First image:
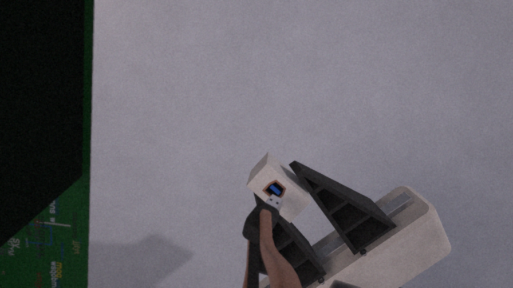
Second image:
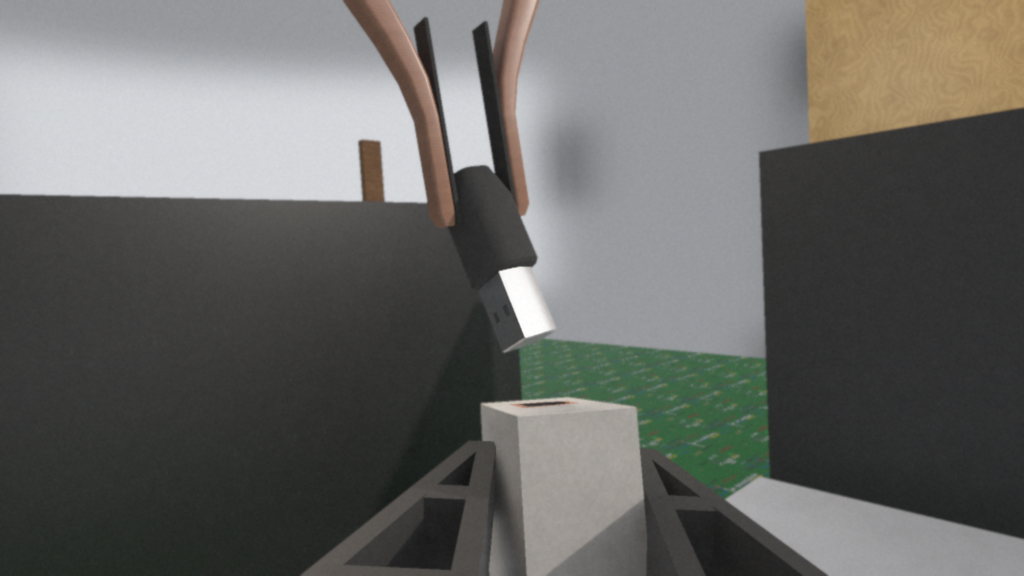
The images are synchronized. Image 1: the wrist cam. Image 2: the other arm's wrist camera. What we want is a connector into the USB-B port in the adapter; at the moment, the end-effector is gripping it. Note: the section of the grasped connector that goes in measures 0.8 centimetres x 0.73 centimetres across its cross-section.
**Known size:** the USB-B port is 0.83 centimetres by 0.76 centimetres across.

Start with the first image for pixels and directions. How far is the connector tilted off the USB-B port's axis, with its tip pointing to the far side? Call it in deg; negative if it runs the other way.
-7
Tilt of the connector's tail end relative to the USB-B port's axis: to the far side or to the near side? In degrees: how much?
7° to the far side
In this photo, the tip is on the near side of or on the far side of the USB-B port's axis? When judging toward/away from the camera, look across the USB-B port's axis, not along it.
far side
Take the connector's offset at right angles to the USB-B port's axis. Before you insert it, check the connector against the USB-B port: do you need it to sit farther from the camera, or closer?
Closer
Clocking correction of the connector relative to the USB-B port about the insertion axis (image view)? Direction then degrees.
CW 19 deg
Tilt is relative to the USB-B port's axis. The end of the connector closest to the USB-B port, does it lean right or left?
It leans right.
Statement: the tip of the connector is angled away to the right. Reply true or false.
true
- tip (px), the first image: [275, 202]
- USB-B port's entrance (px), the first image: [275, 190]
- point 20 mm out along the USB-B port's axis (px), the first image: [275, 203]
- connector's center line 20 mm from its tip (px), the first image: [261, 221]
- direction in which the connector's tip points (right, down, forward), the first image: [0.37, -0.27, 0.89]
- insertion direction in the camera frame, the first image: [0.06, -0.18, 0.98]
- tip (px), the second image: [531, 340]
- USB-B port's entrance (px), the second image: [544, 404]
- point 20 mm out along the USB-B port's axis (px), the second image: [537, 286]
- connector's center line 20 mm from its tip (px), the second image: [488, 234]
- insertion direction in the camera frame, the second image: [0.06, 0.99, -0.13]
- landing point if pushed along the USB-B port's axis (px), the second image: [535, 405]
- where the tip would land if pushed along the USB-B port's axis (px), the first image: [275, 195]
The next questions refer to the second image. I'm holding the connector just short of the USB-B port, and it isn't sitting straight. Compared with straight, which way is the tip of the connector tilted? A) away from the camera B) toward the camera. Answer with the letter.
B
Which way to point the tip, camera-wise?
Away from the camera.
